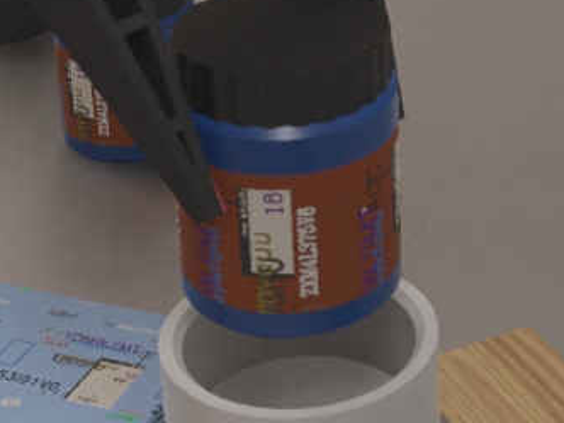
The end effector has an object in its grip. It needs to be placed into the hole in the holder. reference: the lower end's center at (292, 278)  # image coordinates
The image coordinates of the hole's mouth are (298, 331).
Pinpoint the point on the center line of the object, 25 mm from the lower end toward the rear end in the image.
(287, 184)
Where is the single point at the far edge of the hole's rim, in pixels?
(295, 269)
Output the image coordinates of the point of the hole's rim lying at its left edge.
(181, 340)
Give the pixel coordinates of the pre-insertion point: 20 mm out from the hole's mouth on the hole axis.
(294, 256)
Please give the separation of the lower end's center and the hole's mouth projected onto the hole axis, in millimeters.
12.5
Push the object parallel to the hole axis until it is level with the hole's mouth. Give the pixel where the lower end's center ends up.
(295, 325)
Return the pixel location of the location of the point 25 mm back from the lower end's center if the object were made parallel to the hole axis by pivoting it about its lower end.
(286, 183)
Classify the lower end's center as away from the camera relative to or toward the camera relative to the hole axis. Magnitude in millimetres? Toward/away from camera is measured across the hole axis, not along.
2.8 mm away
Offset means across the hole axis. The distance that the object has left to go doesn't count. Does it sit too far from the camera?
Yes.
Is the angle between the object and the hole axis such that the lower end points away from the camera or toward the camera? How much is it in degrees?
1° away
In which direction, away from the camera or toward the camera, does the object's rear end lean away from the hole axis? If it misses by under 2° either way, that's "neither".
neither
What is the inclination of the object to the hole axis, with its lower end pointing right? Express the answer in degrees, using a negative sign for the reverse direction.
-1
